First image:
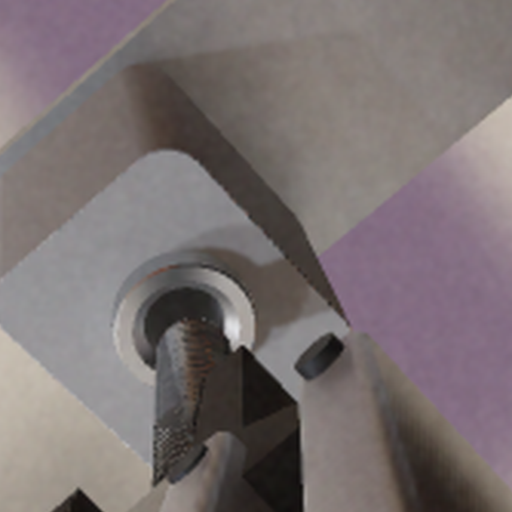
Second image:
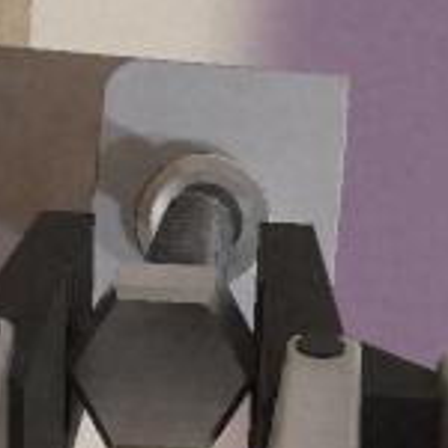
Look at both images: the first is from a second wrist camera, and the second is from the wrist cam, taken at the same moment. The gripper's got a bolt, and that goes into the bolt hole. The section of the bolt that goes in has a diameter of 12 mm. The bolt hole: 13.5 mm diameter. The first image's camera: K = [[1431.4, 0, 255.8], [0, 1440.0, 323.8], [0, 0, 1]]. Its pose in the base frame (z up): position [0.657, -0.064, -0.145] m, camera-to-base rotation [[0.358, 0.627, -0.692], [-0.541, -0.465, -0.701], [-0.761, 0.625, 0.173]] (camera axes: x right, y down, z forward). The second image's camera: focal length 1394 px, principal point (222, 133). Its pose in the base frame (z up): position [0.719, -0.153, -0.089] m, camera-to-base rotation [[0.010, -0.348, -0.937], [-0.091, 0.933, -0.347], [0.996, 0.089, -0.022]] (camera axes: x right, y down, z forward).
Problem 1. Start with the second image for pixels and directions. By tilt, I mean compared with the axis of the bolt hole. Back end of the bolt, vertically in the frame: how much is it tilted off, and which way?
9°, down

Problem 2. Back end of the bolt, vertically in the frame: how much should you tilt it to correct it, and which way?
9°, up
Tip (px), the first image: (194, 353)
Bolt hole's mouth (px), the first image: (186, 330)
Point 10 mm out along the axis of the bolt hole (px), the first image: (193, 359)
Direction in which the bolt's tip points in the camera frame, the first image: [-0.05, -0.33, 0.94]
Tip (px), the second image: (196, 227)
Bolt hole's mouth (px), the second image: (202, 222)
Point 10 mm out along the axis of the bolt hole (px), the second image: (200, 225)
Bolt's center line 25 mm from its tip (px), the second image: (187, 264)
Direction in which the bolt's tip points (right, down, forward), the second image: [0.03, -0.14, 0.99]
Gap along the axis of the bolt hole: 9.5 mm
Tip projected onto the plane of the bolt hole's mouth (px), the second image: (198, 224)
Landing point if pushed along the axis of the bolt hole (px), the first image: (187, 326)
